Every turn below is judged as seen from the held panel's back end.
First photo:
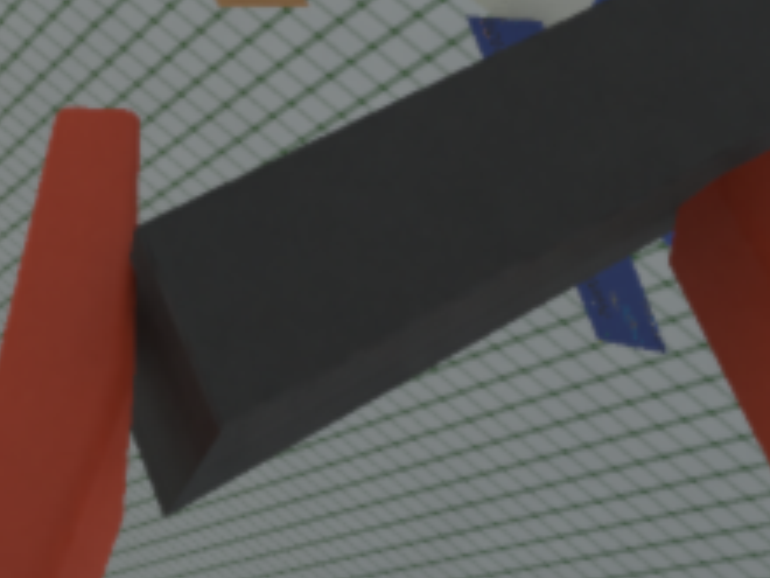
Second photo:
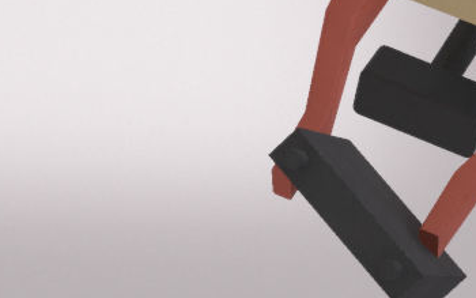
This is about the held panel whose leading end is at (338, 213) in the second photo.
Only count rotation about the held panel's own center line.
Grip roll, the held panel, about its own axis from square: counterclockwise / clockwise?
counterclockwise
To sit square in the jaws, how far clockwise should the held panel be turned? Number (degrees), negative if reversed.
26.6
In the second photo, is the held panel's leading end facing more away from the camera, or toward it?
toward
